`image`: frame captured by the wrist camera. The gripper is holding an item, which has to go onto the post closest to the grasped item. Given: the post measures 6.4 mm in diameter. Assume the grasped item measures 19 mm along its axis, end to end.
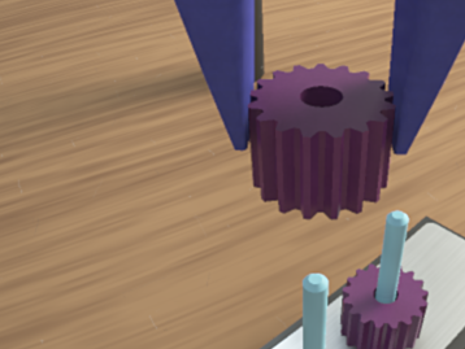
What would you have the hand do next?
It's lined up and straight, so slide it straight on.
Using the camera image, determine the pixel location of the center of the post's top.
(315, 279)
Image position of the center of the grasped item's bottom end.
(320, 174)
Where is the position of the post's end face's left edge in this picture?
(308, 278)
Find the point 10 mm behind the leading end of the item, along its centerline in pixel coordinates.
(320, 134)
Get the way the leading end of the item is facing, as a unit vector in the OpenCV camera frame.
[0.00, 0.87, 0.49]
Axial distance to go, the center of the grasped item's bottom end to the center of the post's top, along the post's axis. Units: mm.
33.1 mm
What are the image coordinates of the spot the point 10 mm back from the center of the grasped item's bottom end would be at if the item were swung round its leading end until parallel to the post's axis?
(320, 134)
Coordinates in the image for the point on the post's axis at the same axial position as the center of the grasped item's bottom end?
(317, 174)
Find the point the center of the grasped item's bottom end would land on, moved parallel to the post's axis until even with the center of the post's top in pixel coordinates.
(317, 279)
